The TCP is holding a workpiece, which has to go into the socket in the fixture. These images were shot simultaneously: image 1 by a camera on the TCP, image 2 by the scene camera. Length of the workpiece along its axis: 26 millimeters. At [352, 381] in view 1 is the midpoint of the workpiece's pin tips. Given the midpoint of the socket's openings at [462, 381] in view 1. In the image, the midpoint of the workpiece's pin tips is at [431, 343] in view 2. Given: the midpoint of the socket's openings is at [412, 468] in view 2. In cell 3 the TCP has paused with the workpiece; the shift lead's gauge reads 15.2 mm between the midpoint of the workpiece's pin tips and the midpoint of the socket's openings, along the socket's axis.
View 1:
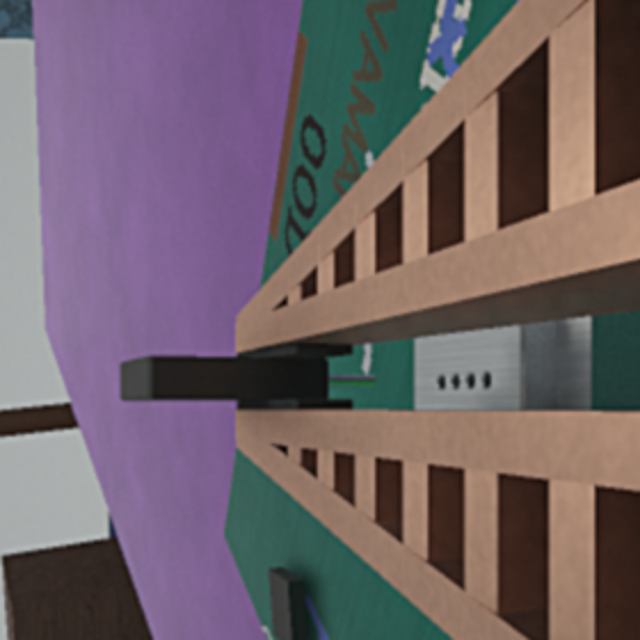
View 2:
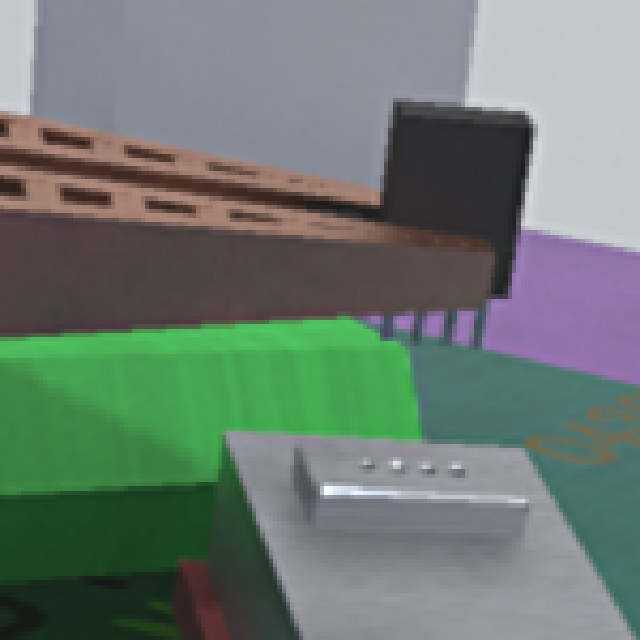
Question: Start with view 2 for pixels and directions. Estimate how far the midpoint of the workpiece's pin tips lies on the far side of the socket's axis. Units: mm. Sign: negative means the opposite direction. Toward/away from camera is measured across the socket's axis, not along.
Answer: 0

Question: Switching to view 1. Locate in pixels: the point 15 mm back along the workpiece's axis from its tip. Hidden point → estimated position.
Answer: [233, 380]

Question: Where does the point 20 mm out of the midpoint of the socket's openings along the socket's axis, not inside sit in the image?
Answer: [315, 379]

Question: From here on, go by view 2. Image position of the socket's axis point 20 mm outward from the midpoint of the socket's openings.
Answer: [437, 302]

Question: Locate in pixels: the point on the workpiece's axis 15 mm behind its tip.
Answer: [450, 213]

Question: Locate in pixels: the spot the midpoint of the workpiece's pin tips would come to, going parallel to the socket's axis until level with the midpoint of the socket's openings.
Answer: [412, 467]

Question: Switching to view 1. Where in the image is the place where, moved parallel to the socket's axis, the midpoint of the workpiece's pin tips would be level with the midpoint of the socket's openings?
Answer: [462, 383]
